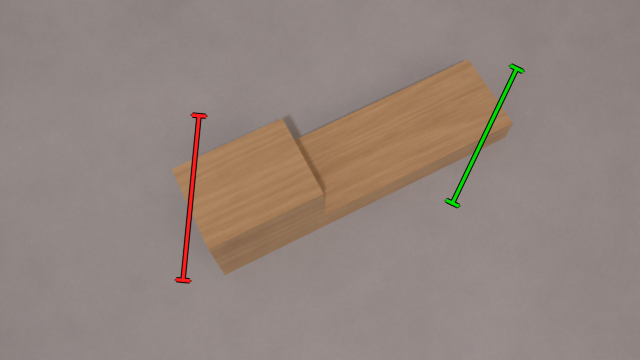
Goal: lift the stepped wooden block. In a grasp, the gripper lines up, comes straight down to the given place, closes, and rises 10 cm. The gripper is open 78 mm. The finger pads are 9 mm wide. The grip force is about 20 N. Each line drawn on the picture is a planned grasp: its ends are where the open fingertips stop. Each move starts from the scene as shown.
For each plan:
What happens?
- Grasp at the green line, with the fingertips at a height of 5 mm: It slips out as the fingers close.
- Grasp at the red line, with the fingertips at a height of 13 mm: It slips out as the fingers close.
